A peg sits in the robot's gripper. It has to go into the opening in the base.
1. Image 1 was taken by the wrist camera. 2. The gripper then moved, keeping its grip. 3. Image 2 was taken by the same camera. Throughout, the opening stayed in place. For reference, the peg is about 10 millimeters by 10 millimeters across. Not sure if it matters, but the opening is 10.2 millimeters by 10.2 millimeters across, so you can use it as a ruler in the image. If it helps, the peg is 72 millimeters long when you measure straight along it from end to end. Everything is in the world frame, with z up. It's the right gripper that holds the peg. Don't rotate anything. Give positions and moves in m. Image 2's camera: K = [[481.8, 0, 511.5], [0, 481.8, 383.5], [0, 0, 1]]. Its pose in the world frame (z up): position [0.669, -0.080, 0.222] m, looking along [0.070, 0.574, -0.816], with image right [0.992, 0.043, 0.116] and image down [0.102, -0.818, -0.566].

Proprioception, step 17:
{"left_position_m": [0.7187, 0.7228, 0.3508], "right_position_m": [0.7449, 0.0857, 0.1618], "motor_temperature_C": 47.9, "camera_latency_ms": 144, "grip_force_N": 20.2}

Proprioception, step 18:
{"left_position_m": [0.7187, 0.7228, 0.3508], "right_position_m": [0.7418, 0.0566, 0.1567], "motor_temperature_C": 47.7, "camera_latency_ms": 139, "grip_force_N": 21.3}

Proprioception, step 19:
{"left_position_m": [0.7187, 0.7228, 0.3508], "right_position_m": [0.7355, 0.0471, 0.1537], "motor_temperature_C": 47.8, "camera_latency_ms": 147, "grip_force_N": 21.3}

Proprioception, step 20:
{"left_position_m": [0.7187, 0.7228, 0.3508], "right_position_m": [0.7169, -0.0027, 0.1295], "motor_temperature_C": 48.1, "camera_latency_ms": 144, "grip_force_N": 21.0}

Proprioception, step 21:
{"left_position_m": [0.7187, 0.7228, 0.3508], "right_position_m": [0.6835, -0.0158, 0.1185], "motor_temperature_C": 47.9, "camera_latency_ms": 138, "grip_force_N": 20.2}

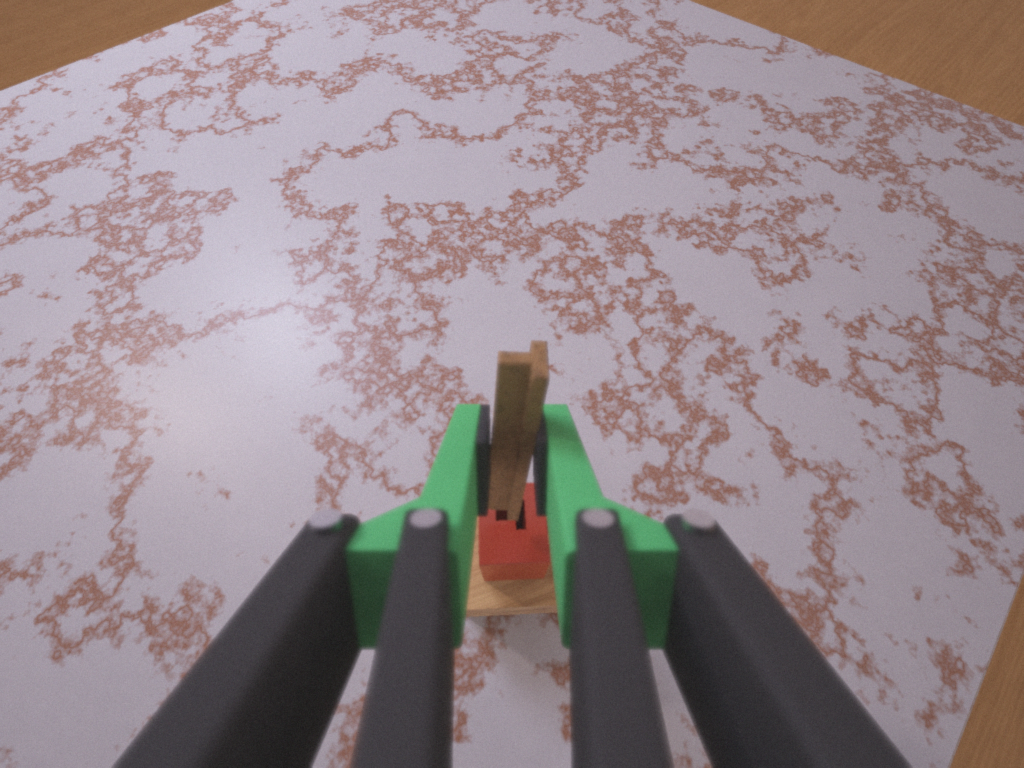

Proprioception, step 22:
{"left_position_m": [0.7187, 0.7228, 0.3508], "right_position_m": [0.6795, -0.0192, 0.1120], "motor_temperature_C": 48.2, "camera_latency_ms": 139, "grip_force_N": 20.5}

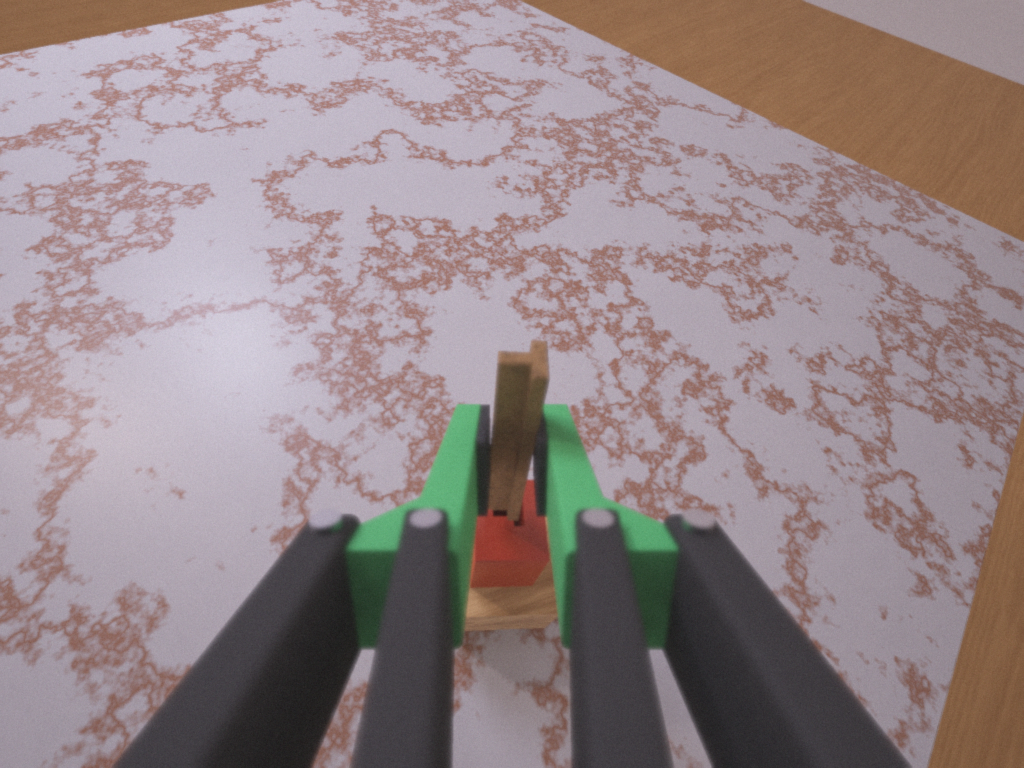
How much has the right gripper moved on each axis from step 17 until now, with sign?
[-0.0654, -0.1049, -0.0498]
